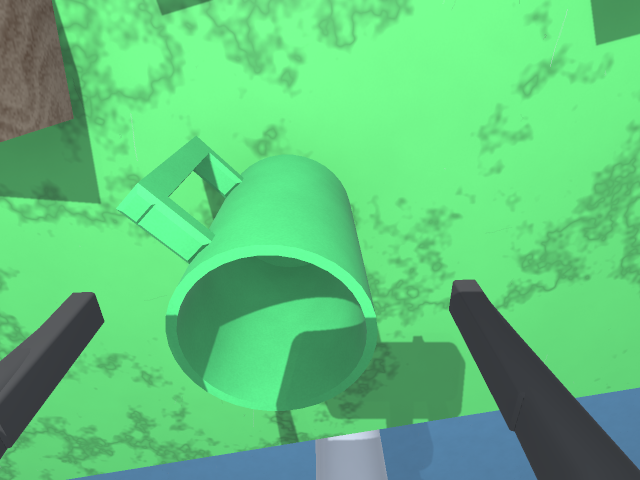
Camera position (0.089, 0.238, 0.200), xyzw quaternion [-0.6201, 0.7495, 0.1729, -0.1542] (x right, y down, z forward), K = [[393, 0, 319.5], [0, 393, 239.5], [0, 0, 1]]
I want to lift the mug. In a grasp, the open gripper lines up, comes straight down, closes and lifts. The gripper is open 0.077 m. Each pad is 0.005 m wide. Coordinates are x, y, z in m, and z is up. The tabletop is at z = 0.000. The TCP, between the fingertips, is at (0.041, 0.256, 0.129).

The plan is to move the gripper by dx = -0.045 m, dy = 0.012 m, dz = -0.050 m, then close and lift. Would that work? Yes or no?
Yes

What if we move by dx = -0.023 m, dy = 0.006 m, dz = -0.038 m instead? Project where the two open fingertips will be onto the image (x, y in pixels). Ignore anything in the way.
(169, 296) and (399, 289)
